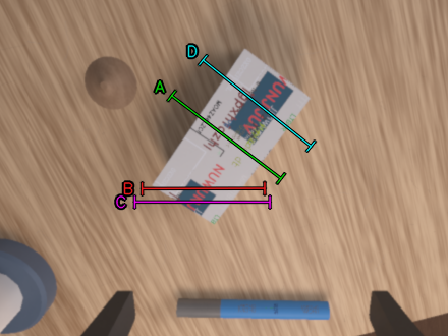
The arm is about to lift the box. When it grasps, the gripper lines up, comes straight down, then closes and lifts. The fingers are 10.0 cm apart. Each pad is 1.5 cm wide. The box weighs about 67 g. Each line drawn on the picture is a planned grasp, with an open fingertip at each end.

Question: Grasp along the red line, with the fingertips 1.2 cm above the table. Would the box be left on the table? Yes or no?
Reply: Yes
